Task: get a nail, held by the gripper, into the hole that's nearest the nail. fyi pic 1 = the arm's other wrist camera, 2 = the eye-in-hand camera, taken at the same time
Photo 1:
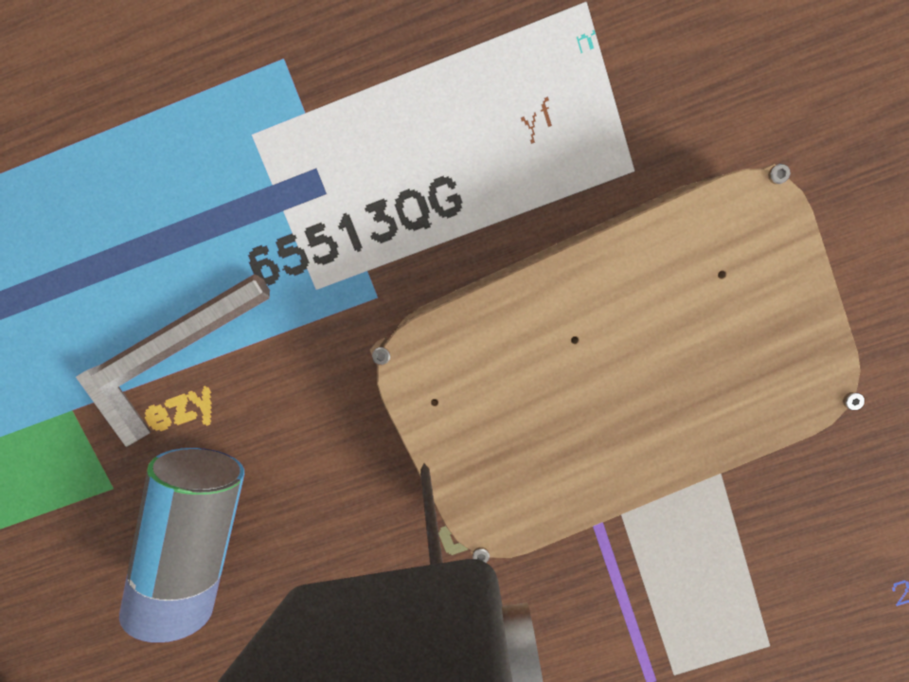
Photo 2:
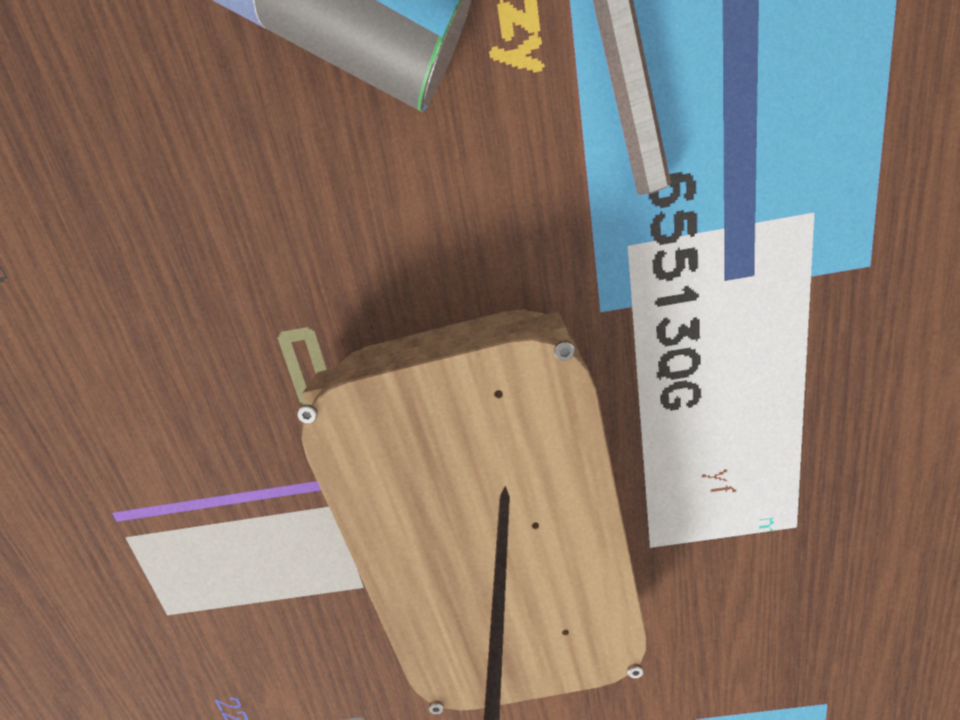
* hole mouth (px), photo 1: (434, 402)
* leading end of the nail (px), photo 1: (424, 463)
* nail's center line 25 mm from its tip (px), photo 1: (434, 546)
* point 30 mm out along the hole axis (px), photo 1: (428, 446)
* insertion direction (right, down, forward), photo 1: [0.00, -0.18, 0.98]
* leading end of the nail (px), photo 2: (505, 486)
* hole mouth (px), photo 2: (498, 394)
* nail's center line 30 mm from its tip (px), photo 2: (495, 650)
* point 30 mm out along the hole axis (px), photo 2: (503, 463)
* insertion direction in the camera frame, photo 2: [0.00, -0.37, 0.93]
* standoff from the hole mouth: 37.9 mm
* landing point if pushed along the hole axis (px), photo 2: (498, 392)
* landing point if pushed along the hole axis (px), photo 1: (432, 403)
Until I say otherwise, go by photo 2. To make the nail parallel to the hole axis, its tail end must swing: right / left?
right
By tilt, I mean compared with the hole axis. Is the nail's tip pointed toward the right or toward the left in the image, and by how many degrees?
Toward the right, 5°
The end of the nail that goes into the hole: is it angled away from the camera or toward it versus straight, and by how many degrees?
Toward the camera, 6°
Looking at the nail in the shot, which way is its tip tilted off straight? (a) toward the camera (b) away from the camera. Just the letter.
a
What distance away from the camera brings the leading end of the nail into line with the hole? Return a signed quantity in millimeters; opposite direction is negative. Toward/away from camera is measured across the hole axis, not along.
0.5
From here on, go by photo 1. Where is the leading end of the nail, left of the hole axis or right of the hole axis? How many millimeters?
left, 0.4 mm
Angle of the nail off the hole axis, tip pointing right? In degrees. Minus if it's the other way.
-7
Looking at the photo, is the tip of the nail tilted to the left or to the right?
To the left.
